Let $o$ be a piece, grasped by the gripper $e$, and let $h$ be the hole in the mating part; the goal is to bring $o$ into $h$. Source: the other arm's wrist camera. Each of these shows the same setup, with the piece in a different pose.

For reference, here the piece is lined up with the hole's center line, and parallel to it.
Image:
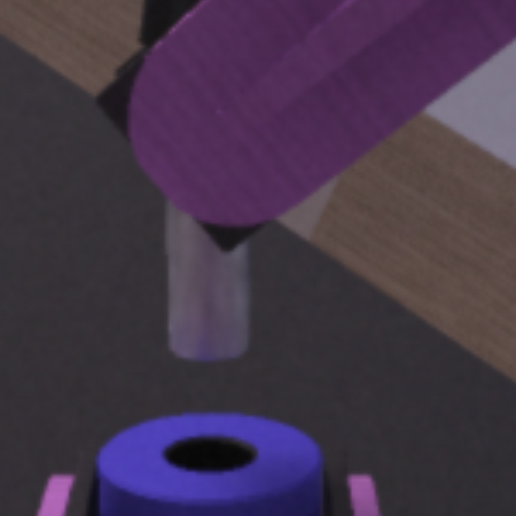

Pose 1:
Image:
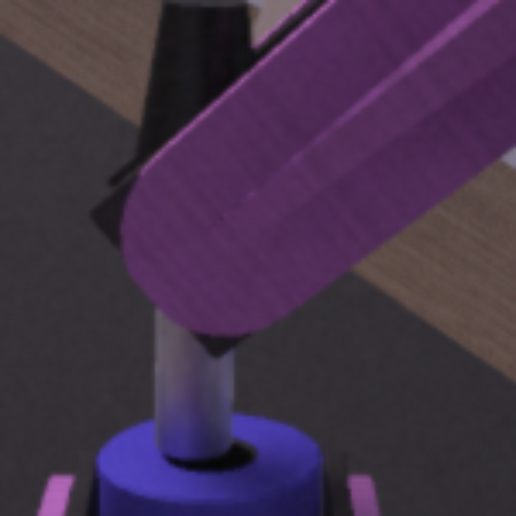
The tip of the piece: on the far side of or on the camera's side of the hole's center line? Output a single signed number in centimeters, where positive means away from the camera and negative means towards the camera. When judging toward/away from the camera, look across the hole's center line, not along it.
-0.01

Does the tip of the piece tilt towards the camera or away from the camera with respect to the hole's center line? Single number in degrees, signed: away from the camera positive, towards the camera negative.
0

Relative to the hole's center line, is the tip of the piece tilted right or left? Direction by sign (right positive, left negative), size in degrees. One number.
-2

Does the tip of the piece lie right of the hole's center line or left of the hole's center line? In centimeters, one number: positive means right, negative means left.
-0.18
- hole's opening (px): (210, 453)
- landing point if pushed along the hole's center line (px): (192, 454)

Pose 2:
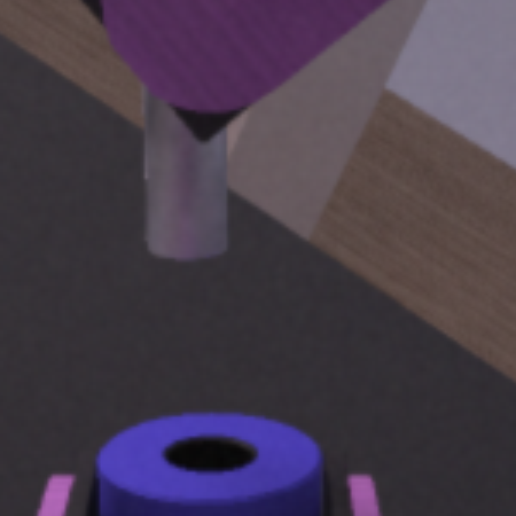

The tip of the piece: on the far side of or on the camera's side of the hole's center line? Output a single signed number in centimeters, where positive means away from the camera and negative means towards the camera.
0.12

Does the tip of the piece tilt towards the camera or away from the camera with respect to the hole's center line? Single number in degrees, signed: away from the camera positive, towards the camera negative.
0

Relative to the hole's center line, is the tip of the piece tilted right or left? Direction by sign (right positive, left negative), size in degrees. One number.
0

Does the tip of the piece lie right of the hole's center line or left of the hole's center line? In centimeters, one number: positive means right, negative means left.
-0.20
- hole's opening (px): (210, 453)
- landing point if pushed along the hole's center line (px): (190, 449)

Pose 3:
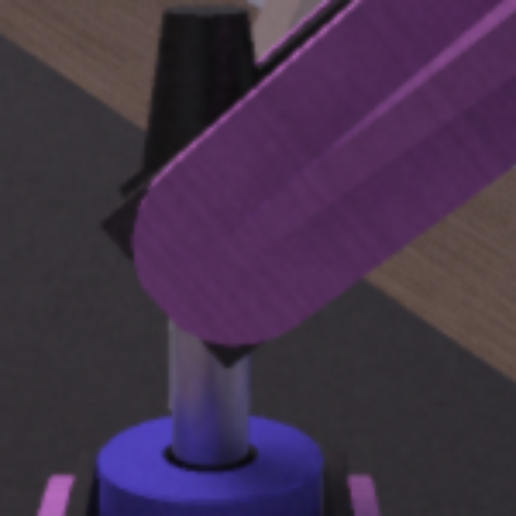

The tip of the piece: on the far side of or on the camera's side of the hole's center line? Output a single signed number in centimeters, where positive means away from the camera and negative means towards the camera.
0.01

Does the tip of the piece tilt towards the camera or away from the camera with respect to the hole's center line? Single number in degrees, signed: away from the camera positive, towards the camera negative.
0

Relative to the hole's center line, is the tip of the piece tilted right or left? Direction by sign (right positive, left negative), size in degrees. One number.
0

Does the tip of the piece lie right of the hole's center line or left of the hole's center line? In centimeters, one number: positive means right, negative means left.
0.00
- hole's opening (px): (210, 453)
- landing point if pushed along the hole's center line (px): (210, 453)

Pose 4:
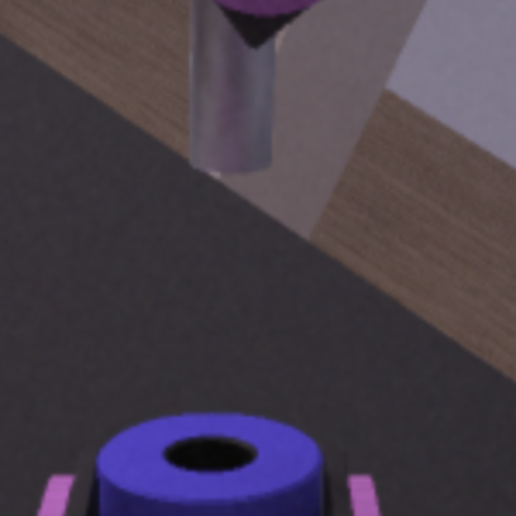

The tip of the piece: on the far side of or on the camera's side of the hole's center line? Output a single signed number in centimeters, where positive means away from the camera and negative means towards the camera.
0.07

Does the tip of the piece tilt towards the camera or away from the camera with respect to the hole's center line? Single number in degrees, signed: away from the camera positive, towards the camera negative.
0

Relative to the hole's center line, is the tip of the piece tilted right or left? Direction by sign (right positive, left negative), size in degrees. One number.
-2

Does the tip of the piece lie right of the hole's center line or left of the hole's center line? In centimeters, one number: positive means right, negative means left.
0.22
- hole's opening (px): (210, 453)
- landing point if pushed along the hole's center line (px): (231, 450)

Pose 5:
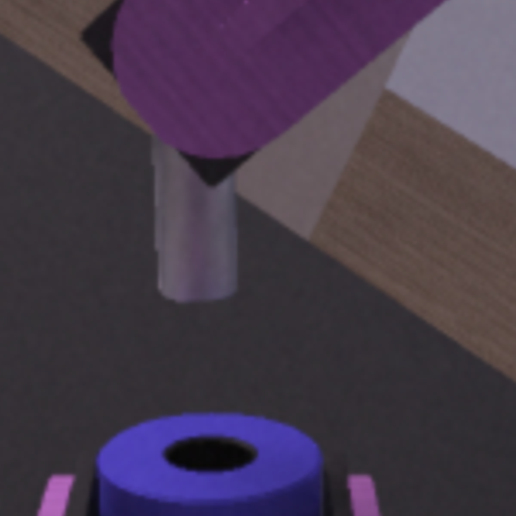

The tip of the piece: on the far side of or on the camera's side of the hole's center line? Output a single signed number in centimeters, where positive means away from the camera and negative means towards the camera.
0.33

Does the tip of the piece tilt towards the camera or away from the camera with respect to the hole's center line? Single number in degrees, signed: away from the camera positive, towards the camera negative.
-2

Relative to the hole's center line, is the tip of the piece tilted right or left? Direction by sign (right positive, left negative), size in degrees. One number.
1

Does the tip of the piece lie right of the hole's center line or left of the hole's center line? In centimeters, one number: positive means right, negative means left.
-0.10
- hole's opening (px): (210, 453)
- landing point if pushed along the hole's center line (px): (200, 441)
